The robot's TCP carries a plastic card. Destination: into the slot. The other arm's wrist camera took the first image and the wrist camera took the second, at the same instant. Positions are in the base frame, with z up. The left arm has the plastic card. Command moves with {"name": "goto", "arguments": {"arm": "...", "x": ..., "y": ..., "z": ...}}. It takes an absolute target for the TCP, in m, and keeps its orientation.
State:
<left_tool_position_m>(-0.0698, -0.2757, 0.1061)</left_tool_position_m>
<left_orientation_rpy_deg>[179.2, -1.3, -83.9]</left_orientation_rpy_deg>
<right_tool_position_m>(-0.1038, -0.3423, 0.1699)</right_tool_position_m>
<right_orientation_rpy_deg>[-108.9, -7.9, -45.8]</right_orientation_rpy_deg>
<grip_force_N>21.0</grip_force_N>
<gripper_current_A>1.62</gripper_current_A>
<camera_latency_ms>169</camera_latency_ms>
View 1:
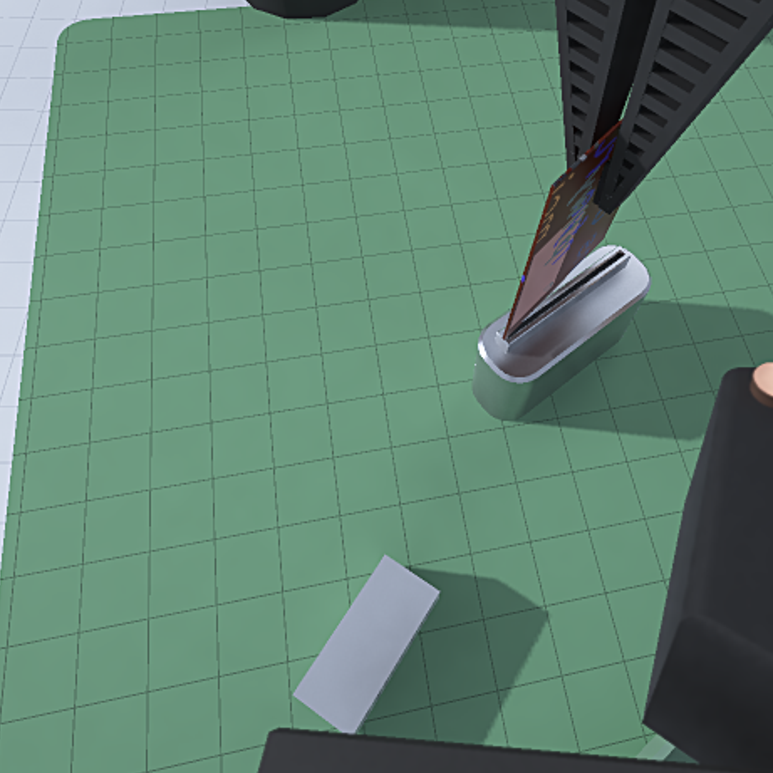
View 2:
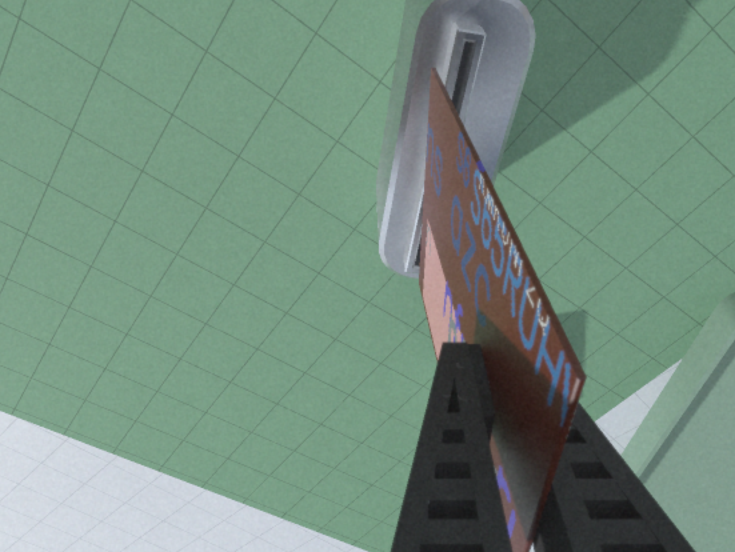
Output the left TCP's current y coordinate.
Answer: -0.2757 m
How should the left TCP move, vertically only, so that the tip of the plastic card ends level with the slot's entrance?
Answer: {"name": "goto", "arguments": {"arm": "left", "x": -0.0698, "y": -0.2757, "z": 0.1027}}
